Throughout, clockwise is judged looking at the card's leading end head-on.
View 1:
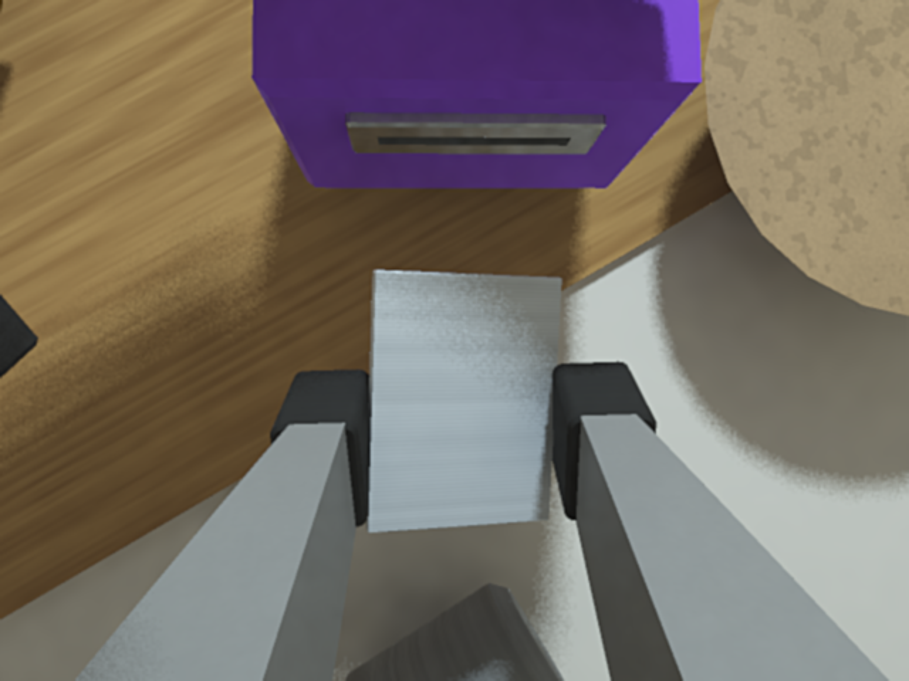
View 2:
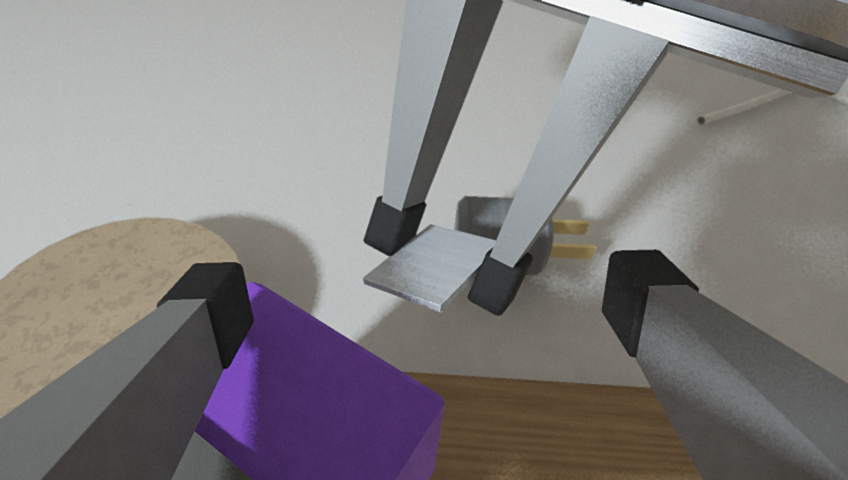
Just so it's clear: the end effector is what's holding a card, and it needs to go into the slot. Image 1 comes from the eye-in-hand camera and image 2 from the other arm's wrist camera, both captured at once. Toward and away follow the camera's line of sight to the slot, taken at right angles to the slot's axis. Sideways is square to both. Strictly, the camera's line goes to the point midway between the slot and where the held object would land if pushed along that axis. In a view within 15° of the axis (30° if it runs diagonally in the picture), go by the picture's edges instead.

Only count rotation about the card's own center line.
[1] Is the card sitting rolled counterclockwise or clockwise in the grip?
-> counterclockwise

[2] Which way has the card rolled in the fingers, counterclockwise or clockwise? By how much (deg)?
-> counterclockwise, 17°
